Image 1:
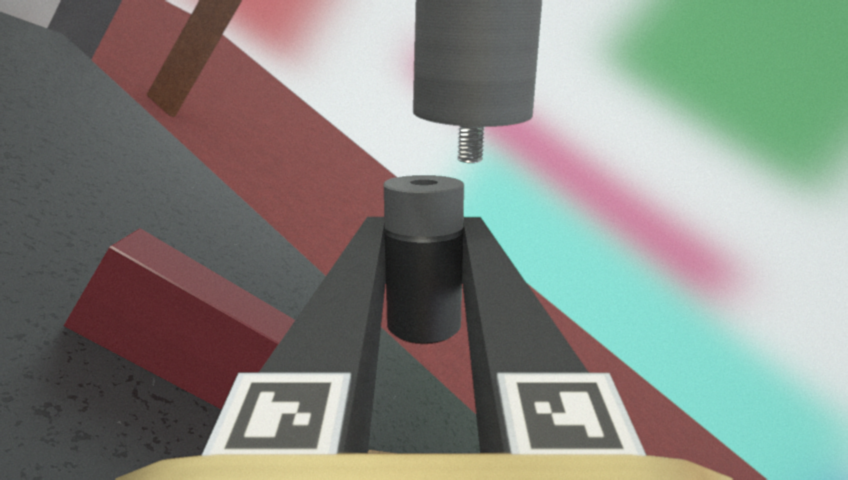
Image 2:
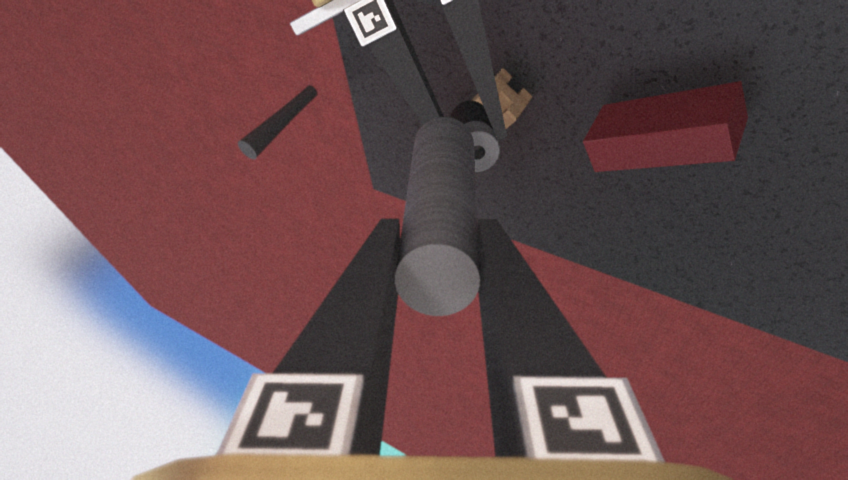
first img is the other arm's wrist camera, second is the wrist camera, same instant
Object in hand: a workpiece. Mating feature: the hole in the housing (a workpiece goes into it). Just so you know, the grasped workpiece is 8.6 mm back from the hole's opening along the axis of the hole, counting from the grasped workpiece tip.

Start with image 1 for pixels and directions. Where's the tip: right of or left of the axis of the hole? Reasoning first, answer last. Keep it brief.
Tip at [469, 159], hole at [423, 182]
Gap along the axis ≈ 8.6 mm
Pushed straight in, it lands at [468, 197]
Its miss has a component of 44.7 px right
Scale that way ≈ 4.13 px/mm
Offset = 44.7 / 4.13 = 10.8 mm
Answer: Right
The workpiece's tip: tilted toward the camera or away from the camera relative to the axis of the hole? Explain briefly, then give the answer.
If it were straight, the workpiece would be seen about 81° from end-on
It's seen about 73° from end-on
Its rear end leans 81 - 73 = 8° toward the camera, so its tip points away from the camera
Answer: Away
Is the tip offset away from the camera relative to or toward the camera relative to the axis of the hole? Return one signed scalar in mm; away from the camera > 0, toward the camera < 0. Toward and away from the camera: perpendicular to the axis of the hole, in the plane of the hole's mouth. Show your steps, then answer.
Image 1: tip at [469, 159], hole at [423, 182]
Image 2: tip at [444, 139], hole at [477, 152]
Let g be the gap along the axis, d the offset away from image 1's camera, and s the offset to the right in image 1
s ≈ 10.8 mm
In image 1 it looks 5.0 mm out along the axis: 0.98 g + 0.2 d - 0.01 s = 5.0
In image 2 it looks -9.4 mm out along the axis: 0.44 g + 0.89 d + 0.11 s = -9.4
Solving: g = 8.5 mm, d = -16.1 mm
Answer: -16.1
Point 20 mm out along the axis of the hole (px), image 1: [423, 102]
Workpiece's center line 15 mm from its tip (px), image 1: [473, 90]
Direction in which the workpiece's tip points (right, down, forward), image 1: [-0.01, 0.90, 0.44]
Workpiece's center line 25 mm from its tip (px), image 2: [443, 158]
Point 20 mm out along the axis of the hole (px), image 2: [482, 172]
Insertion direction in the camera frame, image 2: [-0.02, -0.57, 0.82]
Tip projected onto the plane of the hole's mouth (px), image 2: [443, 131]
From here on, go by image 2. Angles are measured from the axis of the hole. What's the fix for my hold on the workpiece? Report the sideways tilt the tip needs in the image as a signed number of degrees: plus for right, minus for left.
-3°
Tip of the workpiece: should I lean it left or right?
Left.
